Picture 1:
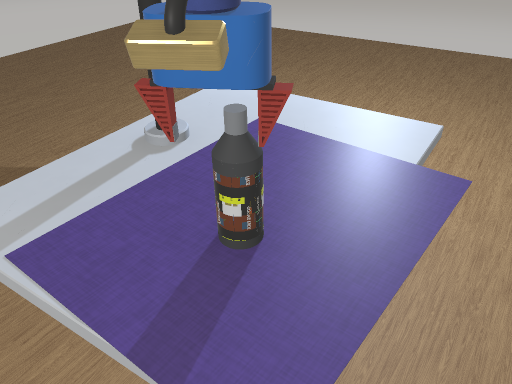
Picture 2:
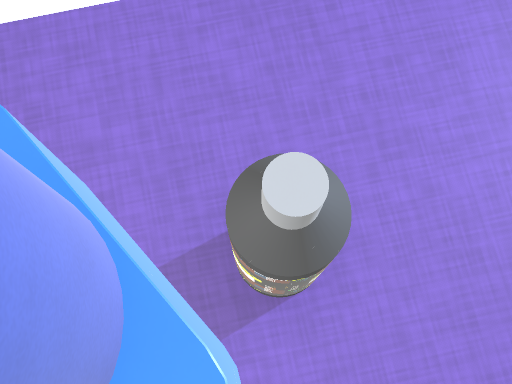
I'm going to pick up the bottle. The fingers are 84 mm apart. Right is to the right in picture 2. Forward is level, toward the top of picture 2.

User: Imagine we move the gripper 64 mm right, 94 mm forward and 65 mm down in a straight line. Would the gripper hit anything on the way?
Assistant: Yes
